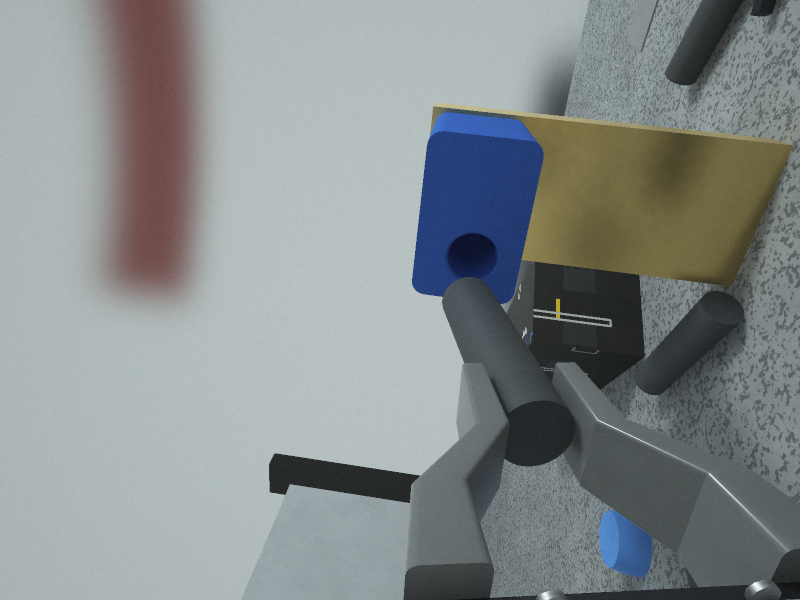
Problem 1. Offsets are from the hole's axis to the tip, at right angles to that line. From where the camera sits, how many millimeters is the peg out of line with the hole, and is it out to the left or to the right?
2.5 mm, to the left
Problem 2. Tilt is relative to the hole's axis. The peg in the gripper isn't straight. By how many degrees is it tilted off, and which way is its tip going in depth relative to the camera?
2.1°, tip away from the camera
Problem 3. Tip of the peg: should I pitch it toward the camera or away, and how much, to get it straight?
Toward, 2.1°
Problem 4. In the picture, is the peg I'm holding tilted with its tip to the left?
Yes
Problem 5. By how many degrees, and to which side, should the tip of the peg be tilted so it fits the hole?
11.5° to the right
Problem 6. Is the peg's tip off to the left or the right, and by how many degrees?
The left, 11.5°
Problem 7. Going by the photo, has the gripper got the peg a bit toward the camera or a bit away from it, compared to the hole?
A bit away from the camera, 13.2 mm.
